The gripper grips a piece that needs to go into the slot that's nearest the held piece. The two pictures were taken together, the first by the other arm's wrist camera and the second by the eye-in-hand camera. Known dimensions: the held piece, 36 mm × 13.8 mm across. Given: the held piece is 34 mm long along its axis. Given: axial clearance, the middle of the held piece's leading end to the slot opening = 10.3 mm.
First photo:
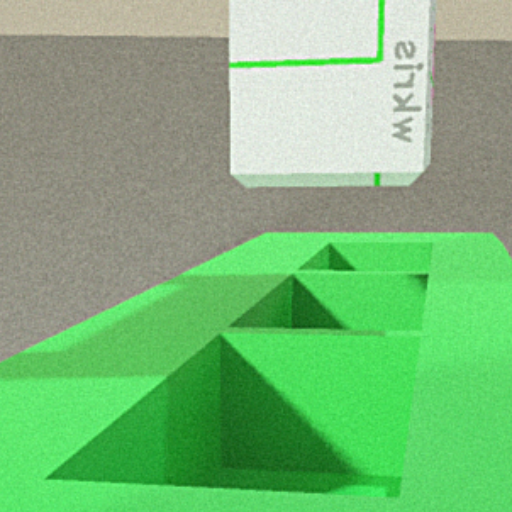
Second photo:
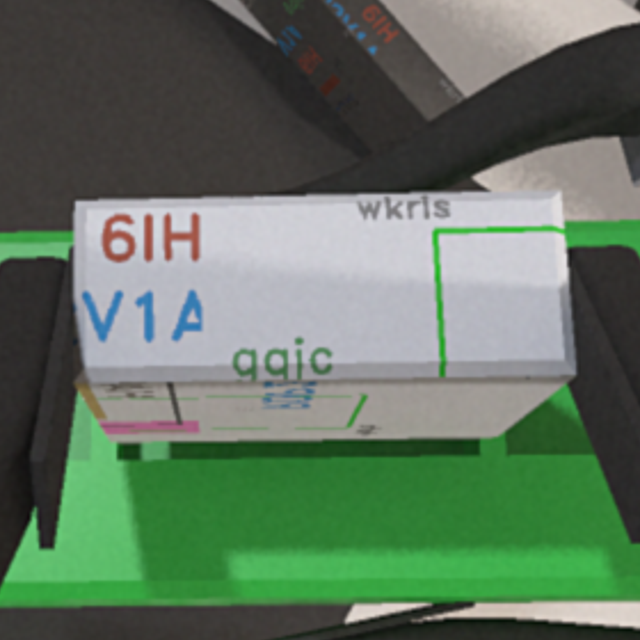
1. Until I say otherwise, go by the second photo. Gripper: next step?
It's lined up and straight, so push it straight in.
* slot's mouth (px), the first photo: (344, 296)
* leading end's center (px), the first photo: (346, 179)
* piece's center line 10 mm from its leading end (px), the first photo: (349, 58)
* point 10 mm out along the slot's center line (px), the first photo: (346, 182)
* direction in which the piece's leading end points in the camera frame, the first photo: [0.02, 0.96, 0.27]
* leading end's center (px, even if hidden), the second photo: (299, 368)
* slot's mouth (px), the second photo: (294, 387)
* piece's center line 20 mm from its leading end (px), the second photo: (309, 324)
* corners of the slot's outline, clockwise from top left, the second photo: (116, 321), (471, 314), (480, 455), (116, 460)
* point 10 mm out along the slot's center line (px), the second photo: (299, 369)
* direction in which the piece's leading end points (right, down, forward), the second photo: [0.05, 0.27, 0.96]
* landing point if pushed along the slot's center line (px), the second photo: (294, 387)
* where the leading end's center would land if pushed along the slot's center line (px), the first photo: (344, 296)
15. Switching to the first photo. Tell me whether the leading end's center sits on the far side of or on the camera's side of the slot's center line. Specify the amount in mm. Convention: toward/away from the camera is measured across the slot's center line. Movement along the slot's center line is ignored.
0.0 mm
